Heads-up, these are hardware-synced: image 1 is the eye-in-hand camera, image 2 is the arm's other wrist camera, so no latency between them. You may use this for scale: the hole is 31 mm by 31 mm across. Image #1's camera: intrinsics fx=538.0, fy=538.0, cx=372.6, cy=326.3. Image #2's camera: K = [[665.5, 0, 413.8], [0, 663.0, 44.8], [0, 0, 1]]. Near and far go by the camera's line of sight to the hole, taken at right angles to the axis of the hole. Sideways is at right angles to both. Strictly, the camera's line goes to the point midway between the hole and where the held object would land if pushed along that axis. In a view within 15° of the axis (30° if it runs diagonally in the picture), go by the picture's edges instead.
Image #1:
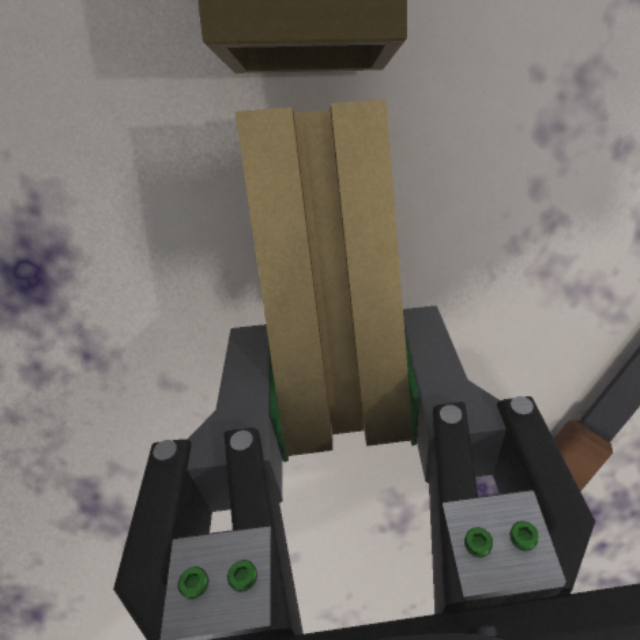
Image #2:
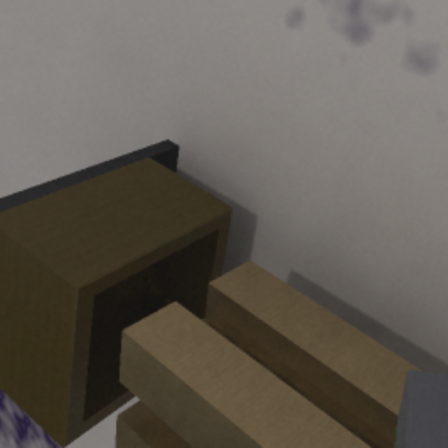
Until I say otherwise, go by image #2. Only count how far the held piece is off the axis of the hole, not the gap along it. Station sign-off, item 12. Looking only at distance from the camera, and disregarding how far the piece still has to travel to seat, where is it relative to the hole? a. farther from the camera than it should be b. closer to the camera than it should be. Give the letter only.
b

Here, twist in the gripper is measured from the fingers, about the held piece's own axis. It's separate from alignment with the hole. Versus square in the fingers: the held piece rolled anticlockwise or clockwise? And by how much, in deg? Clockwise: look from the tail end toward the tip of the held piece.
0°

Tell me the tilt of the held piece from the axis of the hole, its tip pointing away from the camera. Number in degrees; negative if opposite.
5

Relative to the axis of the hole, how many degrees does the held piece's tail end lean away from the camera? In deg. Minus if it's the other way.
-5

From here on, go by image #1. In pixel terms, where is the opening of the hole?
(308, 59)

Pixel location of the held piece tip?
(312, 115)

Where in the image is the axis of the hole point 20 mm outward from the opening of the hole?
(314, 153)

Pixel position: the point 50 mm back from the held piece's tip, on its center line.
(336, 329)

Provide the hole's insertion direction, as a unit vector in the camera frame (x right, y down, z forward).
[-0.03, -0.95, -0.31]

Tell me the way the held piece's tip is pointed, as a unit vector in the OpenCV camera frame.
[-0.09, -0.96, -0.25]

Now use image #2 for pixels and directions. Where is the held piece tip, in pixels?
(186, 354)

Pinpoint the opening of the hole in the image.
(155, 319)

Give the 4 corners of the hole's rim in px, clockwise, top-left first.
(94, 295), (219, 228), (202, 338), (82, 422)

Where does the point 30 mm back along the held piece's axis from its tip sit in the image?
(296, 442)

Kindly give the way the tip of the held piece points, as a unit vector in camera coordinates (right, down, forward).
[-0.82, -0.30, 0.49]

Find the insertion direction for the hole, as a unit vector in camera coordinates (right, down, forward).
[-0.84, -0.33, 0.42]

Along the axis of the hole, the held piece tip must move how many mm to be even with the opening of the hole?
11.8 mm

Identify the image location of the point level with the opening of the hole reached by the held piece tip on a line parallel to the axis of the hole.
(146, 324)

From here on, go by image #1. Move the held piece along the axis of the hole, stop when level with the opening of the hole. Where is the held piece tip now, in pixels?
(308, 57)

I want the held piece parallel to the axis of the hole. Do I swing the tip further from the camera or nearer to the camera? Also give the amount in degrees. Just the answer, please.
nearer, 4°

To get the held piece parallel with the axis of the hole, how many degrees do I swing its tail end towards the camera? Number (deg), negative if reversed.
-4
